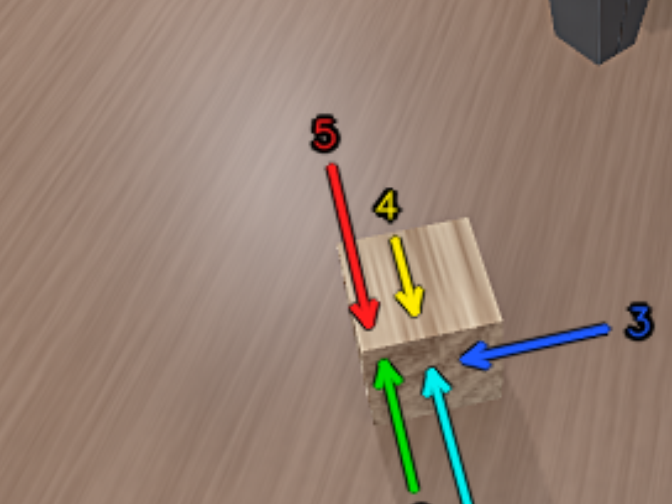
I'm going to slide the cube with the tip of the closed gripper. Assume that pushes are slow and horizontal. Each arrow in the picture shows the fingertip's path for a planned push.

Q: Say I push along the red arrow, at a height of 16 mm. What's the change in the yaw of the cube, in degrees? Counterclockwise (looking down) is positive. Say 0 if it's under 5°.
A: 35
